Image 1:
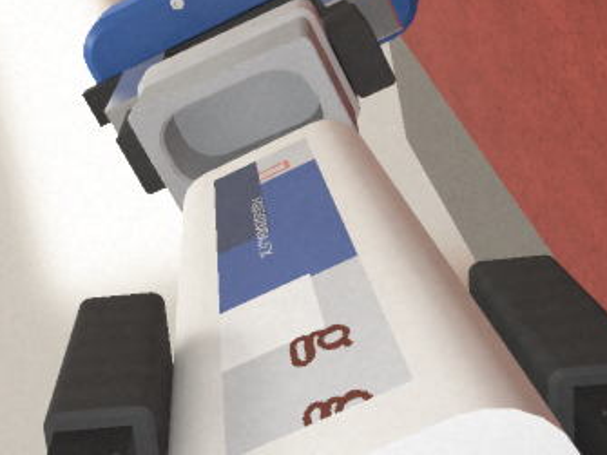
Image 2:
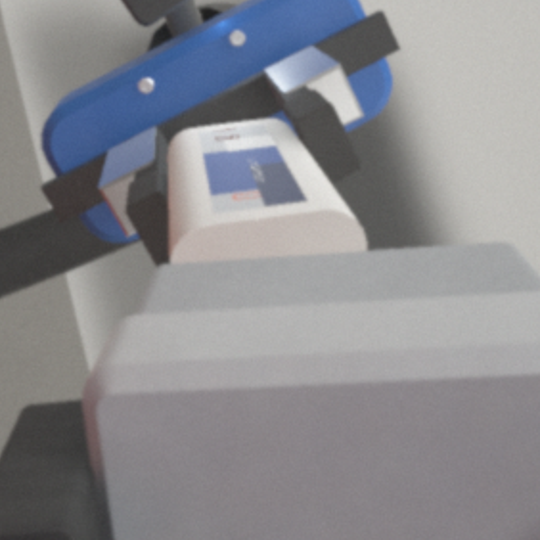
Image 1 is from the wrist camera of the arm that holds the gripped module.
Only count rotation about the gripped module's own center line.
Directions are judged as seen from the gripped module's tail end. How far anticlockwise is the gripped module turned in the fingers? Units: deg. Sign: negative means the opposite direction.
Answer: 20.6
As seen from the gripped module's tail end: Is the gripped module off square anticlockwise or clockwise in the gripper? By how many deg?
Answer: Anticlockwise, 20.6°
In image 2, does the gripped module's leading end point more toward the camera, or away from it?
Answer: Toward
